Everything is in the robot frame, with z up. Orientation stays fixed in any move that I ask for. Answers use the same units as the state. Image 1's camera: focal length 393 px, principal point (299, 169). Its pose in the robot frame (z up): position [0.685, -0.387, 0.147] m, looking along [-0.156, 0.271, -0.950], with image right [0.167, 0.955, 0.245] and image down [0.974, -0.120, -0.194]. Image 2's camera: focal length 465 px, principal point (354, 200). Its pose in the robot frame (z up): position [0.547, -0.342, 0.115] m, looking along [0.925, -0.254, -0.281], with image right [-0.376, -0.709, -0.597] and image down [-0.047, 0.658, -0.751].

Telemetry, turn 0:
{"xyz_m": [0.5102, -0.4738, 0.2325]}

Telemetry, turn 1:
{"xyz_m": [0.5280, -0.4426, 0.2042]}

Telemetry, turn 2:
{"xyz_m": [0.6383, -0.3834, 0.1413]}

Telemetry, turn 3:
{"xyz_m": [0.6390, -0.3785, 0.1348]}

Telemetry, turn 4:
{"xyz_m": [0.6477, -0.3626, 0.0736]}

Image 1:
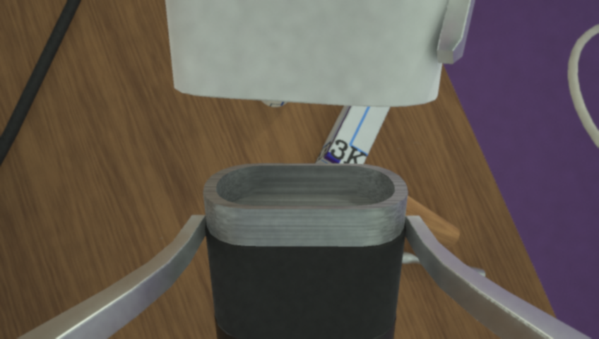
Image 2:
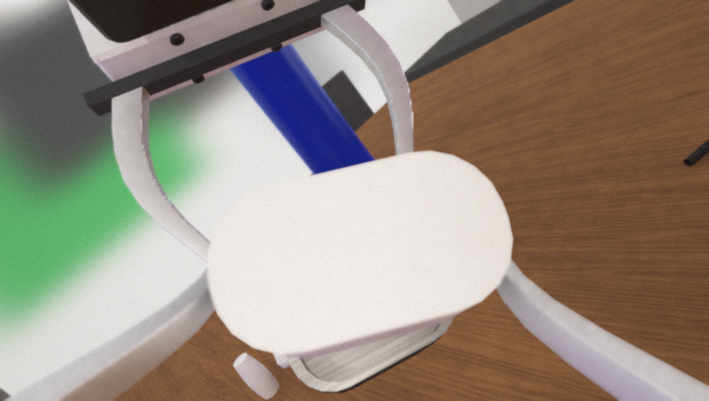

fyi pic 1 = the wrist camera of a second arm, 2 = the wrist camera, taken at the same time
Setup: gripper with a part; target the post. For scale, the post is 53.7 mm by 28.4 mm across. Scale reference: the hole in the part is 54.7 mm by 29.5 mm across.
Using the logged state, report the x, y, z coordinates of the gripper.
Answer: [0.6477, -0.3626, 0.0736]
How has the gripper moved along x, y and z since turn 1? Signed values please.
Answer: [0.1197, 0.0800, -0.1306]
